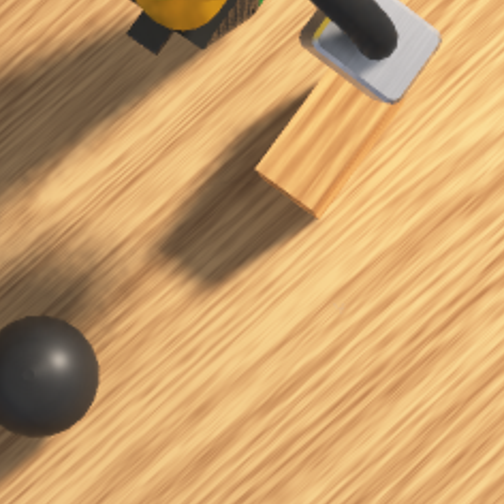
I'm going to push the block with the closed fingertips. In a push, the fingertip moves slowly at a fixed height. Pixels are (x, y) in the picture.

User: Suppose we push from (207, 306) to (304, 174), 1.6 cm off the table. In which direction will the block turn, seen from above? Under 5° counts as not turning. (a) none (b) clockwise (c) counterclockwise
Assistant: a
